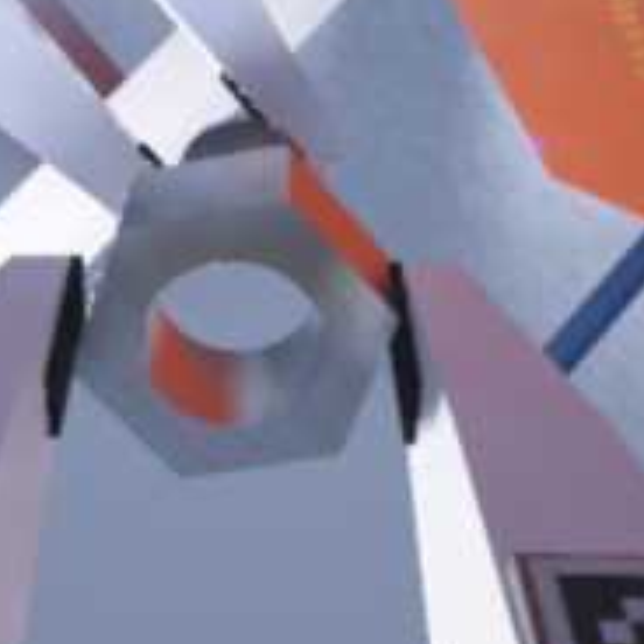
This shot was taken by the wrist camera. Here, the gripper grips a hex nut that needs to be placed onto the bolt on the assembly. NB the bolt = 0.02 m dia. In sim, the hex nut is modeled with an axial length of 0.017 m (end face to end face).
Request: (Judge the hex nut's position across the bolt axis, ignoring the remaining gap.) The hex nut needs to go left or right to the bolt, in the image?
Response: Right
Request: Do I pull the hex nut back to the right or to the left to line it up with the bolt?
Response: right
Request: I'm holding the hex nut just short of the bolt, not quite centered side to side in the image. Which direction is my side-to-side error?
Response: Leftward.
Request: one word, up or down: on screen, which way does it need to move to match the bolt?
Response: up
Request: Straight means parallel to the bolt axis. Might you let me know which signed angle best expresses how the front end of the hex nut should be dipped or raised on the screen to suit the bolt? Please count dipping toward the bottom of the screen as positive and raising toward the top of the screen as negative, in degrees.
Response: +21°
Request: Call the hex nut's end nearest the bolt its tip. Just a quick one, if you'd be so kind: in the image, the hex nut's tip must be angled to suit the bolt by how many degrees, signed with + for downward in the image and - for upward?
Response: +21°
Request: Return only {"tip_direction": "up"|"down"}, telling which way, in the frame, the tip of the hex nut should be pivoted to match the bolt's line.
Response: {"tip_direction": "down"}
